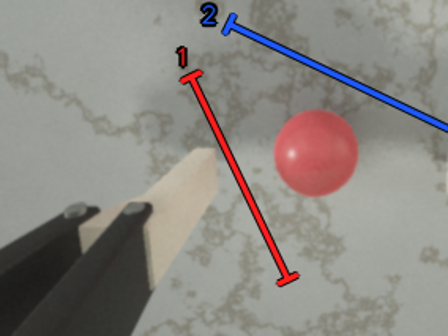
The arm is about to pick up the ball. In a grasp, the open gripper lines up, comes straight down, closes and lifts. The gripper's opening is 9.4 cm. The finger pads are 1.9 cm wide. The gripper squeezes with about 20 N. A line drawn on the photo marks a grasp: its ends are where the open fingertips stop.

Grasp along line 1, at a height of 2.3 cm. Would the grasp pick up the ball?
No
